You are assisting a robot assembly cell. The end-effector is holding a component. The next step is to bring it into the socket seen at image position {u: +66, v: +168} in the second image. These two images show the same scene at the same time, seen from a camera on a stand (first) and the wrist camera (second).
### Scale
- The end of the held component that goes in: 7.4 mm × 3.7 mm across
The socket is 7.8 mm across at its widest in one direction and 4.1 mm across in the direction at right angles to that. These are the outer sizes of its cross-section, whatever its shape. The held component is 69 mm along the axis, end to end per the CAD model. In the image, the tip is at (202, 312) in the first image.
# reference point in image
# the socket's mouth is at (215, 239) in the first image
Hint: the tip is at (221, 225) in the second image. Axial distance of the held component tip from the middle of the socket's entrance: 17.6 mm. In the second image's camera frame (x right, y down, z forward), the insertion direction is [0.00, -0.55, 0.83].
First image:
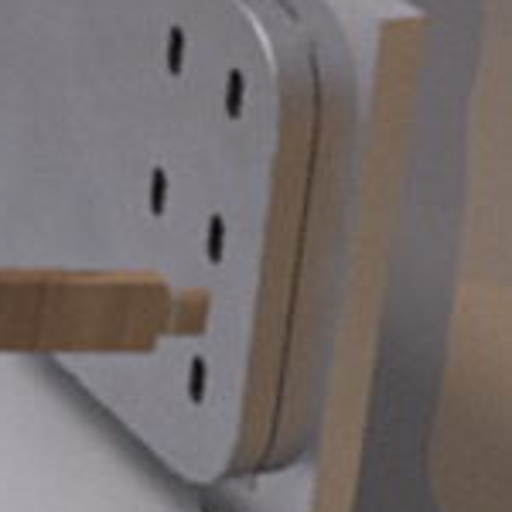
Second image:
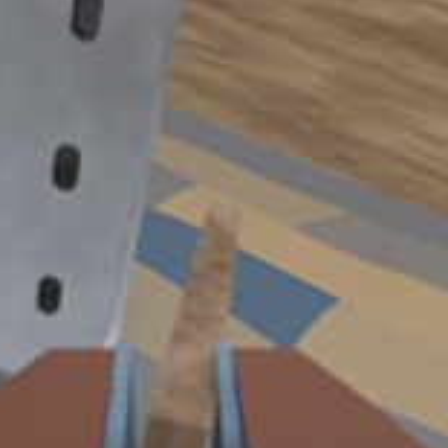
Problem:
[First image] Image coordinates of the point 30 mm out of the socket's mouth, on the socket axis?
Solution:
(43, 261)

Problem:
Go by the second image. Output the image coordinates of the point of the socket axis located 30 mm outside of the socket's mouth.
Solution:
(41, 239)

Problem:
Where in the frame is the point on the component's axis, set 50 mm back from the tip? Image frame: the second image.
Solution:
(189, 372)

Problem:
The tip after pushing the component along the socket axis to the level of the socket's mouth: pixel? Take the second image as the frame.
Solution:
(216, 185)

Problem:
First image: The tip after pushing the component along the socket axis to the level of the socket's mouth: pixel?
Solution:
(305, 297)

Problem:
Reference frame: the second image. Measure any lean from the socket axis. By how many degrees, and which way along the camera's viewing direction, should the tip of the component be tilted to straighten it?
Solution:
5.1° toward the camera

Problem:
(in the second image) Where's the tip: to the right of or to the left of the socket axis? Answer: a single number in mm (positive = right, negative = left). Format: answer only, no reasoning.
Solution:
26

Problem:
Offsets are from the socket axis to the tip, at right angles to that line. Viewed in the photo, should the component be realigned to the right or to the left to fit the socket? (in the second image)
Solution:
Left

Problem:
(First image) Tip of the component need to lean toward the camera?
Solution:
No
